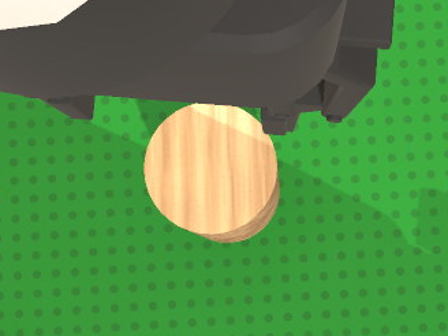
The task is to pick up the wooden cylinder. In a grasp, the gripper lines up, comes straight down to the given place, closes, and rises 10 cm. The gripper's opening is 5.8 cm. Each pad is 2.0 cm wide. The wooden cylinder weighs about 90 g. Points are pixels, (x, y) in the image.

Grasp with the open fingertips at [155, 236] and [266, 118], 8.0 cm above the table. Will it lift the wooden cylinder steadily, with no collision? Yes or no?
Yes
